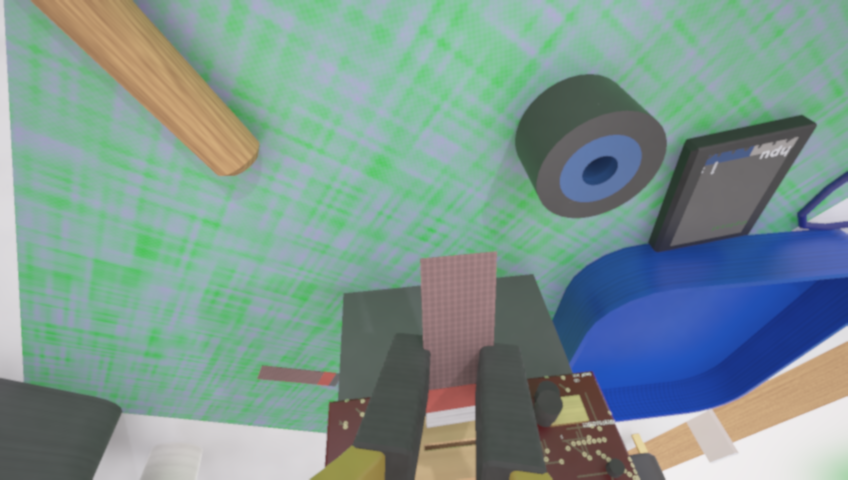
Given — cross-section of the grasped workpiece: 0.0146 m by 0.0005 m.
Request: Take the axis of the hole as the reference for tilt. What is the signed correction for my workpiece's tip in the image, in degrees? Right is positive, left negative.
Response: -5°
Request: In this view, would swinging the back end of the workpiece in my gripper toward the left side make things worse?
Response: Yes
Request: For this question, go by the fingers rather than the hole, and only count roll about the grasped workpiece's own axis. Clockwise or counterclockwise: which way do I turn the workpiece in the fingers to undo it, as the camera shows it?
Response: clockwise
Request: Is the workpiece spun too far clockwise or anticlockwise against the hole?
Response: anticlockwise
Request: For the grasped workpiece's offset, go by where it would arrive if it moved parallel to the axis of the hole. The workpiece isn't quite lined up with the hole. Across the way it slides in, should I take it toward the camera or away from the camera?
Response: toward
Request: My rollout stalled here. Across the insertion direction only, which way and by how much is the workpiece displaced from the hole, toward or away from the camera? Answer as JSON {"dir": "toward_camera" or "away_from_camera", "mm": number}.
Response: {"dir": "away_from_camera", "mm": 1.7}
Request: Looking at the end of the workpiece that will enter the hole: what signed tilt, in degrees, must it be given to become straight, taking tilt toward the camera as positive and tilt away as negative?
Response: -25°
